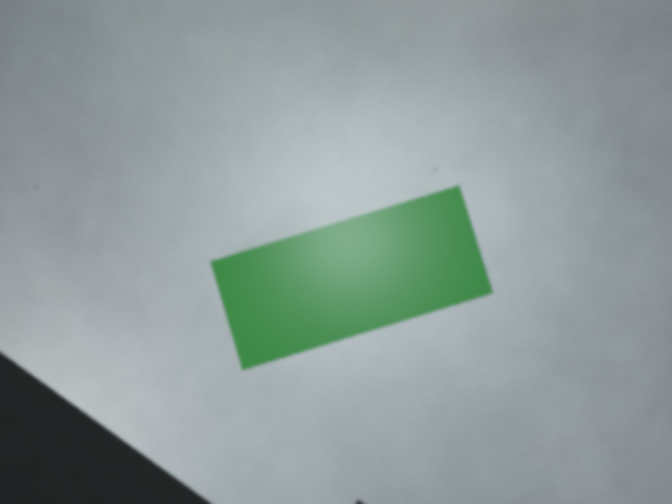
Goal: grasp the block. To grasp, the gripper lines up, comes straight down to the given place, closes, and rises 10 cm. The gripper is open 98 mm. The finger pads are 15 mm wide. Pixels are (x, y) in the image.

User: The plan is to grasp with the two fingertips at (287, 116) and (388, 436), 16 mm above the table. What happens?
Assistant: It's held firmly, and lifts cleanly.
